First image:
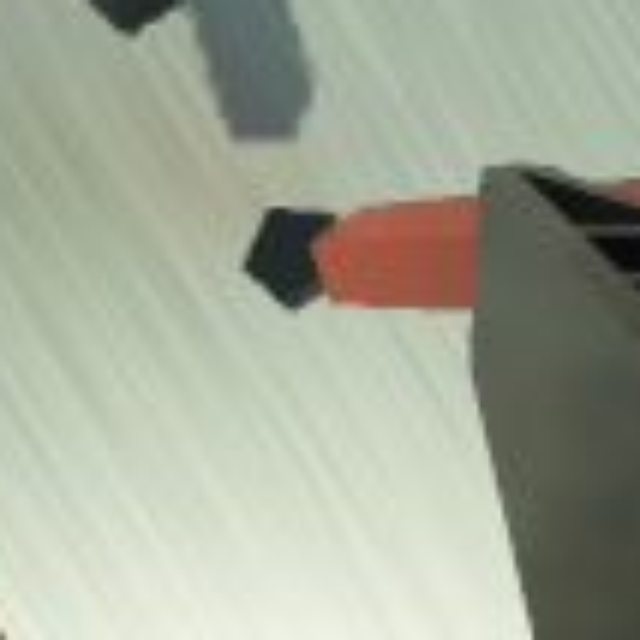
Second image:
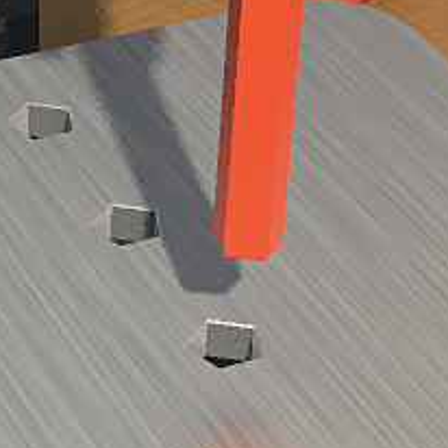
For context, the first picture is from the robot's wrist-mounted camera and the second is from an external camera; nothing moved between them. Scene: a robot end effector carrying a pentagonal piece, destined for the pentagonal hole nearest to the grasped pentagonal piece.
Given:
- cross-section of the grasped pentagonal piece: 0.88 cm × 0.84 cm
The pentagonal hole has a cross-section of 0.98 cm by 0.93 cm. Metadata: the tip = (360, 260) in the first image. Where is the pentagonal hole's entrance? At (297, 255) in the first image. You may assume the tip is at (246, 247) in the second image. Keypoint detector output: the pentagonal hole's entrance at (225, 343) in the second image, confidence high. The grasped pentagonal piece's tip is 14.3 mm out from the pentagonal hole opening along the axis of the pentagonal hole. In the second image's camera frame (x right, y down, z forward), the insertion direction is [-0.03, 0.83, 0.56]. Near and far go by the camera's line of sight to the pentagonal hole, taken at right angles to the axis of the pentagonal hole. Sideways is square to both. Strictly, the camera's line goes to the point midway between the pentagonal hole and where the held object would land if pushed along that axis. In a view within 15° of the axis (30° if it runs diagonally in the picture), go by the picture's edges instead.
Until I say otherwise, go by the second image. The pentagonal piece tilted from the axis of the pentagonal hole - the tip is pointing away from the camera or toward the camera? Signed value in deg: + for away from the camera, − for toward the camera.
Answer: -7
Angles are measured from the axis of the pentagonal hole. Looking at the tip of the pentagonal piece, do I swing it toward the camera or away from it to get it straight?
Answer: Away
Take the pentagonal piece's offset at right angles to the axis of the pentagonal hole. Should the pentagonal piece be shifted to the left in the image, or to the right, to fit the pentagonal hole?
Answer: It should be shifted to the left.
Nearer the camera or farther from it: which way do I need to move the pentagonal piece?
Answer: Nearer the camera.
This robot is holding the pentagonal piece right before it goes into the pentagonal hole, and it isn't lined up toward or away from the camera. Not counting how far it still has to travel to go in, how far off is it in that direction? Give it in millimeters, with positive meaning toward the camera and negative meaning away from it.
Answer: -1.1 mm
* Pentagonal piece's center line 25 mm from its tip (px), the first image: (453, 258)
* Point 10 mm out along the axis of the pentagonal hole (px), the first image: (326, 268)
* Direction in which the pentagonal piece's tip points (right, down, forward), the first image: [-0.01, 0.02, 1.00]
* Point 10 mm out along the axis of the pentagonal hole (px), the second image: (230, 279)
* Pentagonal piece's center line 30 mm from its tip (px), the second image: (264, 24)
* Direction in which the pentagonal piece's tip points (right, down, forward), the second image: [-0.05, 0.89, 0.45]
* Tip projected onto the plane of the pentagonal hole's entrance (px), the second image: (240, 338)
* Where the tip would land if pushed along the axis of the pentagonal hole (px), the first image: (317, 242)
